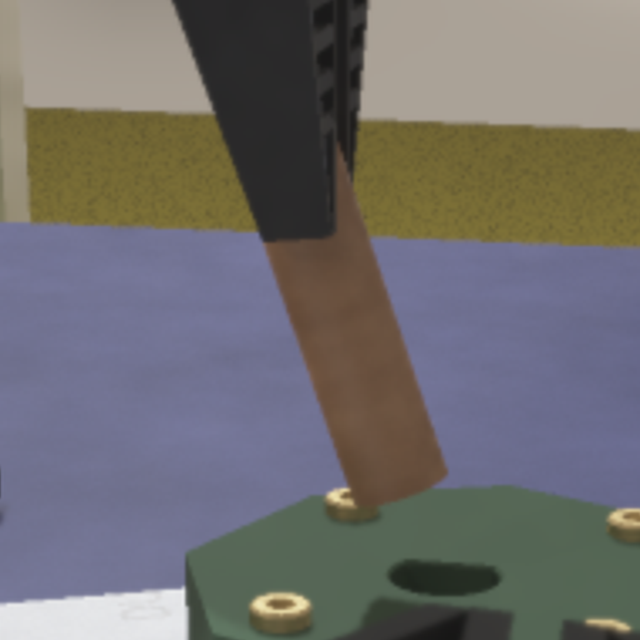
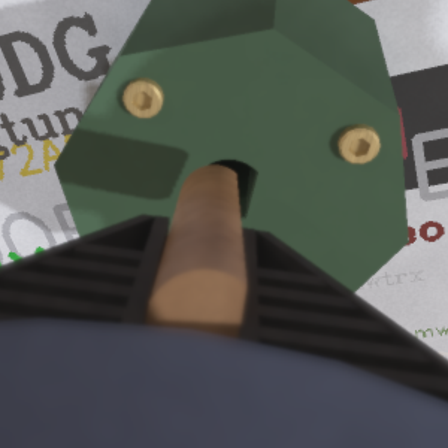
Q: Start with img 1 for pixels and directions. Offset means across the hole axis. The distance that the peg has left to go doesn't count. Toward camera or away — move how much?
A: 2 mm away from the camera.

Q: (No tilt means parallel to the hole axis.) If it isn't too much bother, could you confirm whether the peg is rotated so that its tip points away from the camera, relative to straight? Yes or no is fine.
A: No

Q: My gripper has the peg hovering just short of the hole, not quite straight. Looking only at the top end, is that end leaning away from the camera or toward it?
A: Away from the camera.

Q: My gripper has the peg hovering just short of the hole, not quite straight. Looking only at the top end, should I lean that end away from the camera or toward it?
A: Toward the camera.

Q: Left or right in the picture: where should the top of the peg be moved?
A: Right

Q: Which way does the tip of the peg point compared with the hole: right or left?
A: Right

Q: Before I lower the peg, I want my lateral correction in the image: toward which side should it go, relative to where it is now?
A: The right.

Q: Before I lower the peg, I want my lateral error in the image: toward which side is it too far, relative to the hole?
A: The left.

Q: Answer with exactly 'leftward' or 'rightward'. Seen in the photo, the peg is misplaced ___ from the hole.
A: leftward
